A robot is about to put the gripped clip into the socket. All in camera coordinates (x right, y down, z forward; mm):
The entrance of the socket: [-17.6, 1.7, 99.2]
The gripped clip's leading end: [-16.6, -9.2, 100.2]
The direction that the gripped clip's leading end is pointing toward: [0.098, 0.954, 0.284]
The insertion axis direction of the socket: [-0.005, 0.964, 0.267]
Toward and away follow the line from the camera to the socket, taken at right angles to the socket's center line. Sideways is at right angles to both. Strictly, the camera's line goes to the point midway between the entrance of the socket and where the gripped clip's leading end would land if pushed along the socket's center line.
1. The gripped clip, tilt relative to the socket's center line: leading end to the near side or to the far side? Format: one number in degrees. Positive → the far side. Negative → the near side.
0
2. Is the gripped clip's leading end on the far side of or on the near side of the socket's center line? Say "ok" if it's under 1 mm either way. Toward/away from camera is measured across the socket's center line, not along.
Far side
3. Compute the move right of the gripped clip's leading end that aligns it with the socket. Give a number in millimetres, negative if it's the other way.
-1.6
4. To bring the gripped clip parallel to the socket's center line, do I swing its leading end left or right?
Left
